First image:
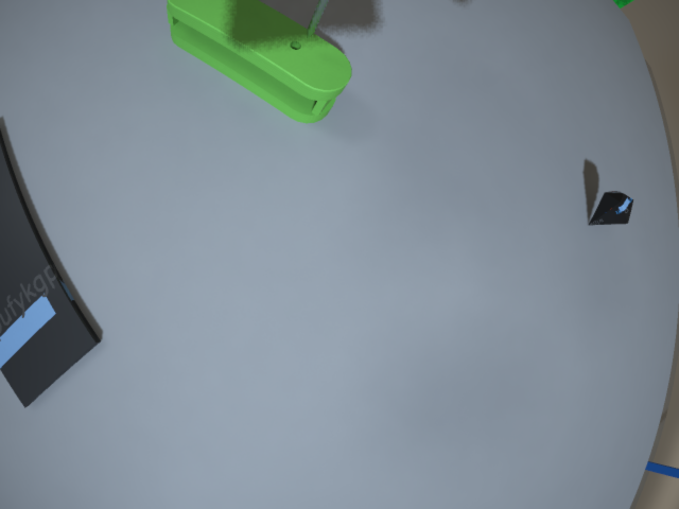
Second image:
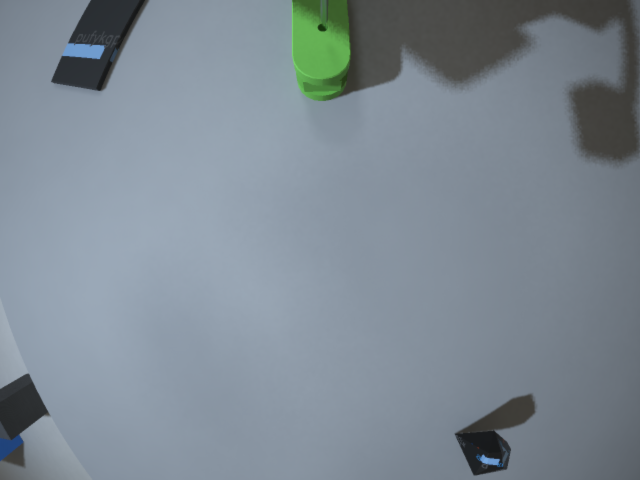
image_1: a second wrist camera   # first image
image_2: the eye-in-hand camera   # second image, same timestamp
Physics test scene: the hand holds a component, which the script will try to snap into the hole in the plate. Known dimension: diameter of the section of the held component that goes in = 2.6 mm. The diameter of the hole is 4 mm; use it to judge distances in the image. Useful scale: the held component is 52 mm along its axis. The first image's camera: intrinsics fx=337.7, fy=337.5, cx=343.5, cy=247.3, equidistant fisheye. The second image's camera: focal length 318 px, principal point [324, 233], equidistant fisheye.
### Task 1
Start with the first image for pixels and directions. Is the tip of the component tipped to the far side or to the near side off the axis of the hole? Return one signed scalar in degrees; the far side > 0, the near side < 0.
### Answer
0
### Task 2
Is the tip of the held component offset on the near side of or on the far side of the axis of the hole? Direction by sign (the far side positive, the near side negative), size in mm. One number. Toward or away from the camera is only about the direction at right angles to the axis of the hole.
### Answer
-0.6
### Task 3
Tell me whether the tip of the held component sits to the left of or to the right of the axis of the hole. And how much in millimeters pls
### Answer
right, 3.0 mm
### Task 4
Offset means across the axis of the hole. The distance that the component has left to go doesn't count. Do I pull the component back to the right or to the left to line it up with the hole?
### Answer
left
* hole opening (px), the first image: [295, 45]
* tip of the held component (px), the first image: [307, 38]
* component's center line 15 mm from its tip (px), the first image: [320, 7]
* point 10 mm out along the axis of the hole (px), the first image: [302, 27]
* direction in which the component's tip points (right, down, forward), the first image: [-0.33, 0.11, 0.94]
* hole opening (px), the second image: [322, 27]
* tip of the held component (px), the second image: [324, 25]
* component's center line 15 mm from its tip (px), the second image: [324, 1]
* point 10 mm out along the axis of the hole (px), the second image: [322, 13]
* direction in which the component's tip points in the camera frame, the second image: [0.00, -0.07, 1.00]
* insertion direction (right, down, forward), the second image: [0.00, -0.07, 1.00]
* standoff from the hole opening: 6.2 mm
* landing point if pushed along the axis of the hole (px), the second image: [324, 33]
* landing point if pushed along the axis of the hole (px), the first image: [303, 49]
